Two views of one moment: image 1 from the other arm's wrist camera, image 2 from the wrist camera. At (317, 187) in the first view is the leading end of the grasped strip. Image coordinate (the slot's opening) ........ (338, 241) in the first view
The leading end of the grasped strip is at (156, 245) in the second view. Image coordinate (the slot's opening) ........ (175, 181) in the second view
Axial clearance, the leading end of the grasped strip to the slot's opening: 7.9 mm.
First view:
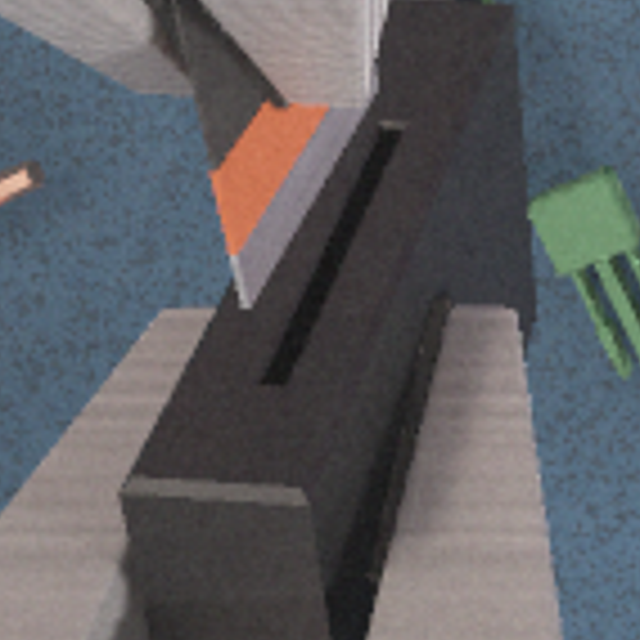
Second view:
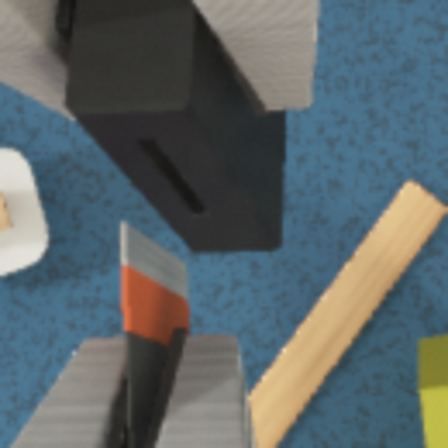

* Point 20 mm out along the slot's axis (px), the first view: (306, 9)
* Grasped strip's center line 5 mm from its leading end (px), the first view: (304, 124)
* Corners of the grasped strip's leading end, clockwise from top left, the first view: (370, 91), (377, 91), (253, 302), (245, 302)
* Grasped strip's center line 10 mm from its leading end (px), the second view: (160, 344)
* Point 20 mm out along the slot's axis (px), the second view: (161, 371)
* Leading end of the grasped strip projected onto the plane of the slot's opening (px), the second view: (161, 171)
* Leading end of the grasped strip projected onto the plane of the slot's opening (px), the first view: (330, 276)
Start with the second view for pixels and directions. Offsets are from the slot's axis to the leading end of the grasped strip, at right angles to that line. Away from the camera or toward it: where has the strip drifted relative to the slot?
Toward it
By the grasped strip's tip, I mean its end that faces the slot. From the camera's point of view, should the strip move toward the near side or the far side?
Toward the far side.
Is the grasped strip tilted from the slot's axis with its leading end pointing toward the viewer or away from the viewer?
Toward
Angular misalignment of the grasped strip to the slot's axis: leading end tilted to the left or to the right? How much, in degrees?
Left, 7 degrees
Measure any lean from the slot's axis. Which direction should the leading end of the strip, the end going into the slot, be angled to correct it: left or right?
right
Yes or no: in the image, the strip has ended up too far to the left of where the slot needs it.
Yes
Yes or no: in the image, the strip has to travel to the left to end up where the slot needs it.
No
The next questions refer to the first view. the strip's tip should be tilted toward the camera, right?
no
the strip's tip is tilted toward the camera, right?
yes
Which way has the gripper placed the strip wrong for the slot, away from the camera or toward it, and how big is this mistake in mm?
Toward the camera, 3.6 mm.
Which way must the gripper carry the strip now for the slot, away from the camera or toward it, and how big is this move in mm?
Away from the camera, 3.6 mm.
